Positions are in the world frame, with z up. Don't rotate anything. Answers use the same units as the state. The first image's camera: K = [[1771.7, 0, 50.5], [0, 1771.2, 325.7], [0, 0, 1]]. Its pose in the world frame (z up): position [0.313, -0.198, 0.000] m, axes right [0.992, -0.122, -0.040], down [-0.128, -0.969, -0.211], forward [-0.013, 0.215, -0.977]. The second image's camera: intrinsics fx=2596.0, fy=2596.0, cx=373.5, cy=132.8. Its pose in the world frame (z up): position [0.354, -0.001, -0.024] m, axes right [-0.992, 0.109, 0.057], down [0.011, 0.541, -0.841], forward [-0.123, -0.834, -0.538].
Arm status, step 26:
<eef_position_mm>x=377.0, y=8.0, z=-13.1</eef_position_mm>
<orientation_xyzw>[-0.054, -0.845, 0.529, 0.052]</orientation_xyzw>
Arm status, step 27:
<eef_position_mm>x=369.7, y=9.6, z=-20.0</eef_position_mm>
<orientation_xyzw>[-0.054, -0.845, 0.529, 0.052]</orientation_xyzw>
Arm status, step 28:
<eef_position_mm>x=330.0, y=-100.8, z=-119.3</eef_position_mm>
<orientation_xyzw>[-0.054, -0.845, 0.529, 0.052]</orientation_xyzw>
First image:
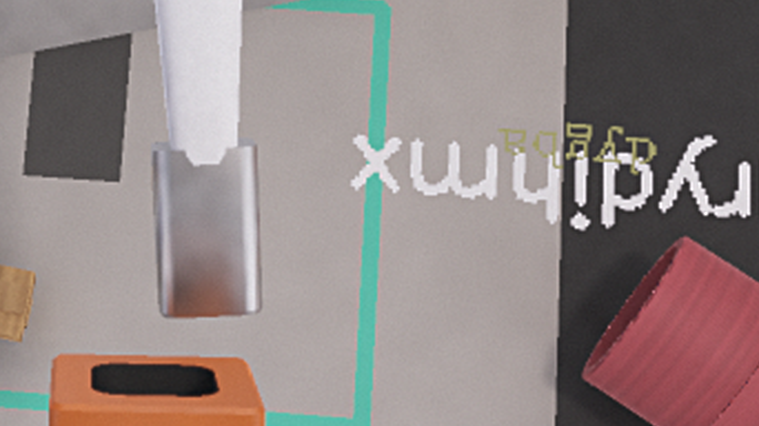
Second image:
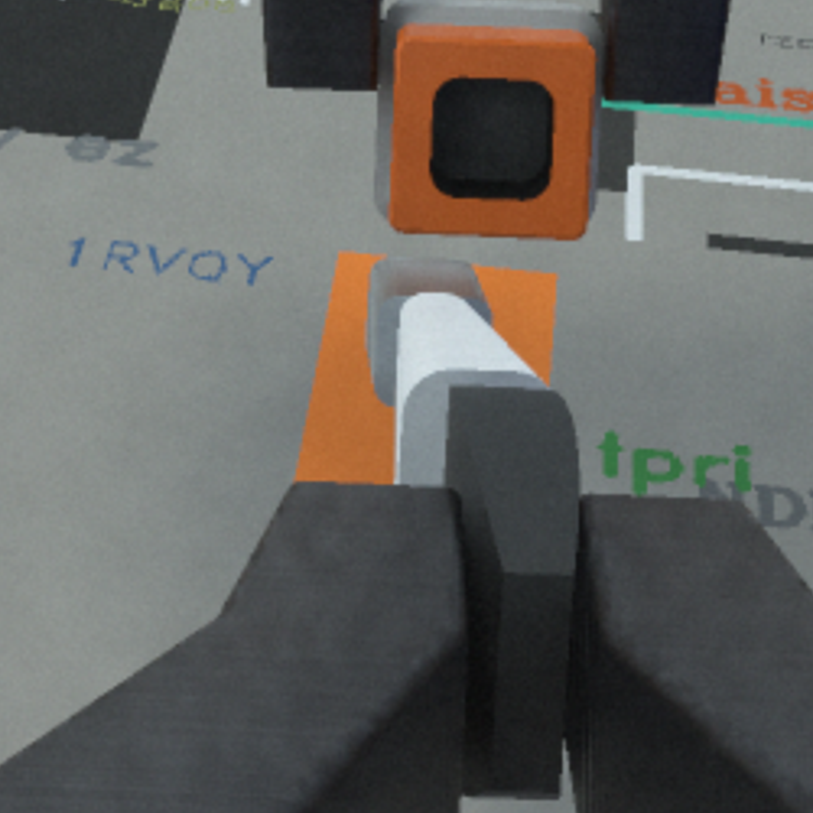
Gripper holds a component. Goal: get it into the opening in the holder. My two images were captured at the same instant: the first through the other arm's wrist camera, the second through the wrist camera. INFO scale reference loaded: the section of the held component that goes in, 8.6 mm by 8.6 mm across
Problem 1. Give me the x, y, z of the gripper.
x=330.0, y=-100.8, z=-119.3
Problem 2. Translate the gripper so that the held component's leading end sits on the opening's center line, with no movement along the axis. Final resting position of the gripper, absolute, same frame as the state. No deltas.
x=324.4, y=-105.9, z=-106.8
